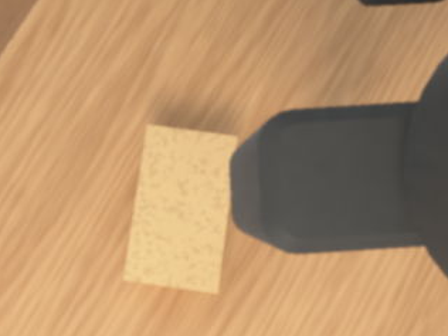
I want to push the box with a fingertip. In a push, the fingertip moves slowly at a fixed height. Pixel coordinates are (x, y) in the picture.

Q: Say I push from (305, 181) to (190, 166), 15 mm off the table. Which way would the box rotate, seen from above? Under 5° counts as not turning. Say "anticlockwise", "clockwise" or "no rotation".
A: anticlockwise

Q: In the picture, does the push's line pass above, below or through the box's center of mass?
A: Above it

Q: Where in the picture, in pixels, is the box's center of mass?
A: (181, 210)
